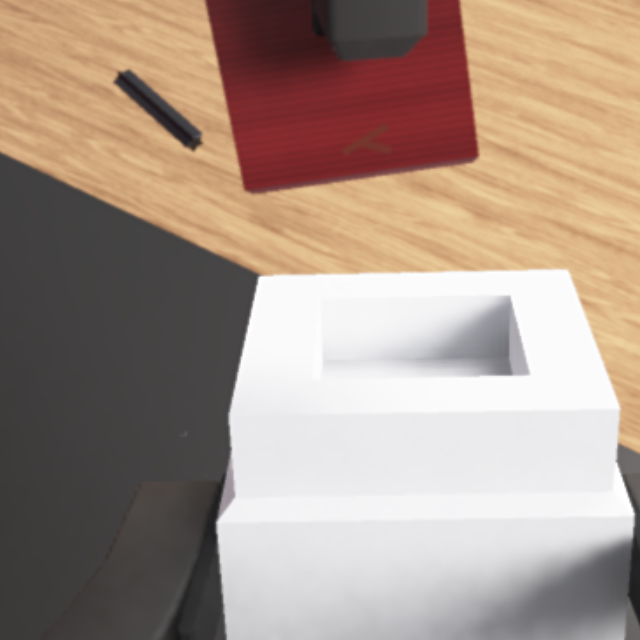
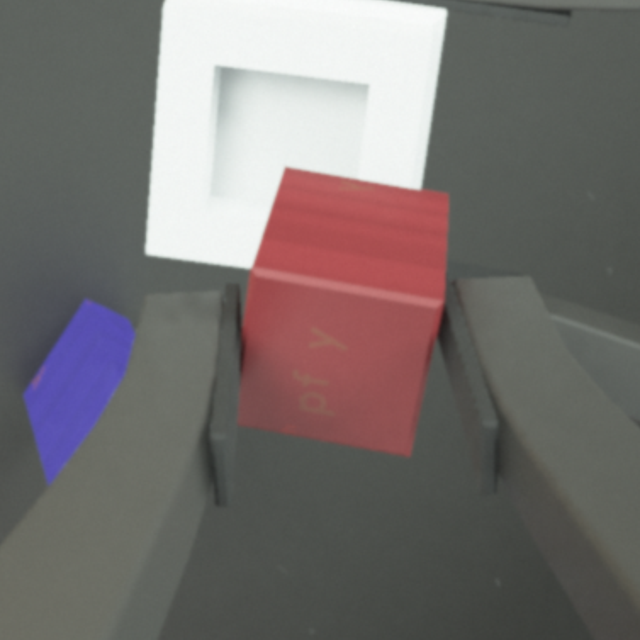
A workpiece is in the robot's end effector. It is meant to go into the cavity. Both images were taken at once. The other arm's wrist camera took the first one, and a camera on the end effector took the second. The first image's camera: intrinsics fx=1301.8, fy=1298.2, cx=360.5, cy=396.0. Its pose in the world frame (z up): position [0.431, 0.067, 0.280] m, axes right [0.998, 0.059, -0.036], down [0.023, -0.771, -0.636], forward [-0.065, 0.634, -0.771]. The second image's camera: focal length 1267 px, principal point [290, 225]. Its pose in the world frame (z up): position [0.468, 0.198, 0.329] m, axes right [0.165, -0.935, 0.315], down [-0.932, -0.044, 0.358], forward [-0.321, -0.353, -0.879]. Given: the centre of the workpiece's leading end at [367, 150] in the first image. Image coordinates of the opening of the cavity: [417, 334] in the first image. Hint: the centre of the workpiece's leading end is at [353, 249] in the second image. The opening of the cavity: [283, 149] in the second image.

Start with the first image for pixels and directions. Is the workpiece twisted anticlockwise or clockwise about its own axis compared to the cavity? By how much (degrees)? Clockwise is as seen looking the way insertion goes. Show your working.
Across its leading end, its midline runs from [266, 164] to [469, 135]
Matched to the cavity, that would run from [266, 165] to [469, 133]
So it's rolled about 2° clockwise
=> 2° clockwise
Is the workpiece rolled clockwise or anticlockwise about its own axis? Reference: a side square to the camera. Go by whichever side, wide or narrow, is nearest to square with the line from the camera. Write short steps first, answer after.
Across its leading end, its midline runs from [266, 164] to [469, 135]
Square to the camera, that would run from [265, 167] to [469, 132]
So it's rolled about 5° clockwise
=> clockwise
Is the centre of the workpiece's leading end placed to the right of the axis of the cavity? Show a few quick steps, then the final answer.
Leading end at [367, 150], cavity at [417, 334]
Gap along the axis ≈ 19.8 mm
Pushed straight in, it lands at [372, 382]
Its miss has a component of 45.8 px to the left
Scale that way ≈ 11.55 px/mm
Offset = 45.8 / 11.55 = 4.0 mm
=> no
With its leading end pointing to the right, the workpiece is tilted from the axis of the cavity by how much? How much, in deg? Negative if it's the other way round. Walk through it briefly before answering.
Leading end at [367, 150]
10 mm back along its center line: [345, 17]
If it were straight, that would be at [364, 16]
The difference has a component of 18.5 px to the left
At about 13.66 px/mm, that's 18.5 / 13.66 = 1.4 mm
Its back end leans asin(1.4 / 10) = 8° that way, so its leading end points to the right
=> 8
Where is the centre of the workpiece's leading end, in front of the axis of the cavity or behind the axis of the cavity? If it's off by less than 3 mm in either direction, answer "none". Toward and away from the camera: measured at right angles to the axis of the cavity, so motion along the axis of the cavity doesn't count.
in front
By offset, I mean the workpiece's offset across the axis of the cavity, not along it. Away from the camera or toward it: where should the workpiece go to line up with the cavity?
Away from it
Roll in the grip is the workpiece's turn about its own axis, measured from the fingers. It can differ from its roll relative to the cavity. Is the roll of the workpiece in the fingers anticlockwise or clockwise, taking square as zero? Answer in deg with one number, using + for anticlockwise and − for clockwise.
-10
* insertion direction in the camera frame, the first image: [0.03, 0.90, 0.44]
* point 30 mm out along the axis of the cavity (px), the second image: [251, 233]
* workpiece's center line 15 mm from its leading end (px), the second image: [340, 323]
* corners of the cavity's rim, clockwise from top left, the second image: [213, 64], [370, 83], [351, 232], [200, 212]
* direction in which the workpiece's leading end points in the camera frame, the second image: [0.13, -0.45, 0.89]
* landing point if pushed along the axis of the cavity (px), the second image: [362, 192]
